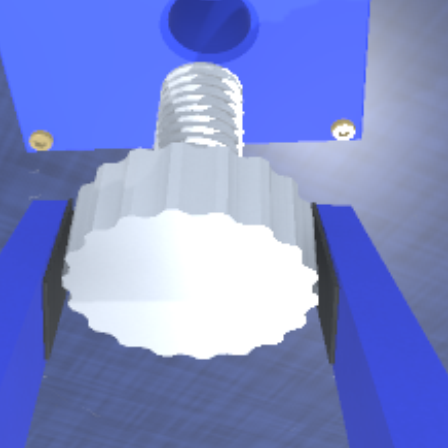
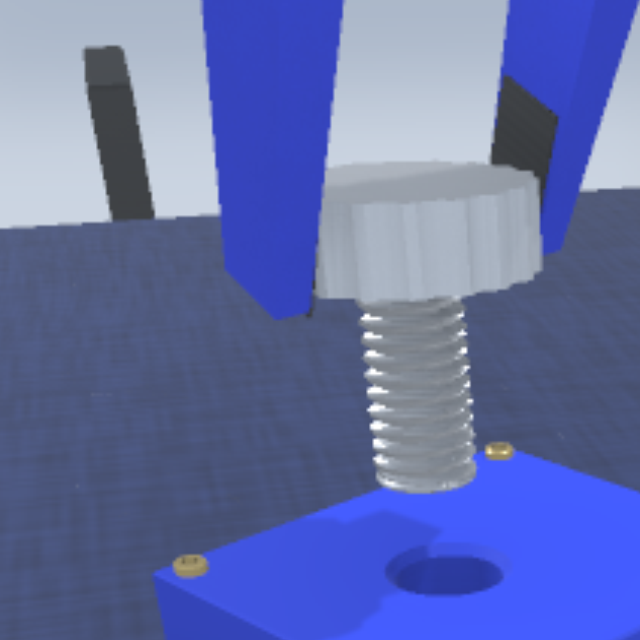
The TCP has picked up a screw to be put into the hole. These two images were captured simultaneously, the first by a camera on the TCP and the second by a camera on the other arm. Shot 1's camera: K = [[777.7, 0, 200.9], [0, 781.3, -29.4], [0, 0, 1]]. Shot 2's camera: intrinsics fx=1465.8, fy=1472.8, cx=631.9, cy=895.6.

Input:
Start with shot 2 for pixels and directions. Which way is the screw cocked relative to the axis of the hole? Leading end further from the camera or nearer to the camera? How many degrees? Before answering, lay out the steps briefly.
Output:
If it were straight, the screw would be seen about 69° from end-on
It's seen about 72° from end-on
Its rear end leans 72 - 69 = 3° further from the camera, so its leading end points nearer to the camera
Answer: 3 deg nearer

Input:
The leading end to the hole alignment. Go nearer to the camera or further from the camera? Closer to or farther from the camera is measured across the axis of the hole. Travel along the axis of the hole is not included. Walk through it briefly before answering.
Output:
Shot 2: leading end at [426, 478], hole at [448, 568]
Shot 1: leading end at [201, 90], hole at [209, 26]
Let g be the gap along the axis, d the offset away from shot 2's camera, and s the offset to the right in shot 2
s ≈ -2.8 mm
In shot 2 it looks 17.2 mm out along the axis: 0.91 g + 0.41 d = 17.2
In shot 1 it looks -1.6 mm across the axis (right is positive): -0.59 d - 0.81 s = -1.6
Solving: g = 15.9 mm, d = 6.6 mm
Answer: Nearer

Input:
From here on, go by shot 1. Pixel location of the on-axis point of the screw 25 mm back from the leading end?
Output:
[196, 173]

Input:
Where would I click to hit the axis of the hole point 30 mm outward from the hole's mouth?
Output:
[208, 110]

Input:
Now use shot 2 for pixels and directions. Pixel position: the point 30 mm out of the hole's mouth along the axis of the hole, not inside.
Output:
[436, 416]

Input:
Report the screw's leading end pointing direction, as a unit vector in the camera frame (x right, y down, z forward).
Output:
[0.01, 0.83, 0.56]

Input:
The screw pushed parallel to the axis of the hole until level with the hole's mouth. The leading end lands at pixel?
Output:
[433, 555]

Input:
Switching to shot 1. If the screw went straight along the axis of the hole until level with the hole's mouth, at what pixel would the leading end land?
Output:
[202, 48]

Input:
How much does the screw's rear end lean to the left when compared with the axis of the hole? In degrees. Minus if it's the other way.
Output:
+1

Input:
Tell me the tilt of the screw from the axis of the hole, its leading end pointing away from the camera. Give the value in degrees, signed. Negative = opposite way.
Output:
-3

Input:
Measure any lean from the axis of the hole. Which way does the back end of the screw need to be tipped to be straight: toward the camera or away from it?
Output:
The back end needs to be tipped toward the camera.

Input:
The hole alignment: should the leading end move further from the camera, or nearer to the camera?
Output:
Nearer

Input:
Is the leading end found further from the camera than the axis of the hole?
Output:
Yes
